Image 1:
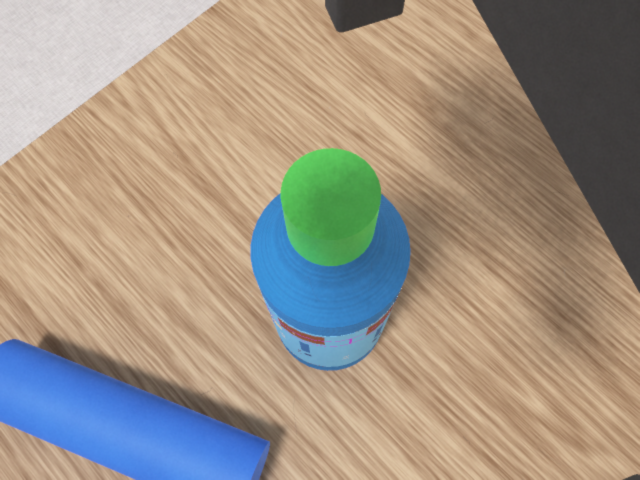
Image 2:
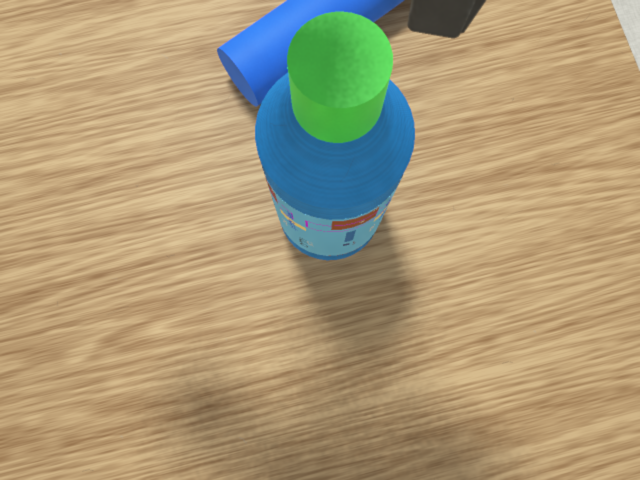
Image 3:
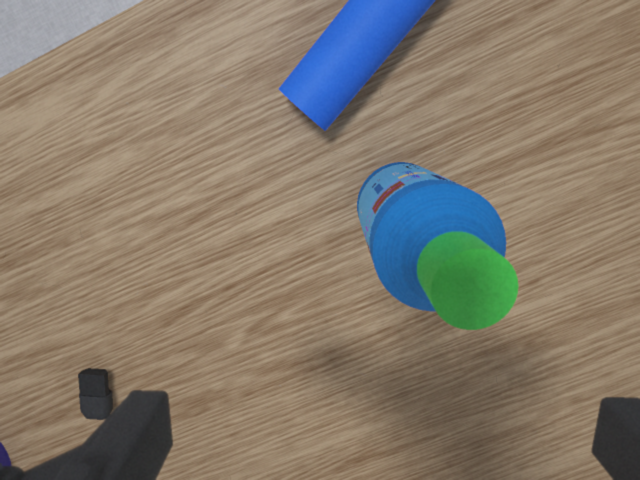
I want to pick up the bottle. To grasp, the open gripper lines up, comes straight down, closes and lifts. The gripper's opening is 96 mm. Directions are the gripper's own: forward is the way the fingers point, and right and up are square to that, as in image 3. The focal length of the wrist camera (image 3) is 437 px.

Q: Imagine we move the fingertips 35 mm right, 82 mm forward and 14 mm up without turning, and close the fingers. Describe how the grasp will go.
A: It's held firmly, and lifts cleanly.
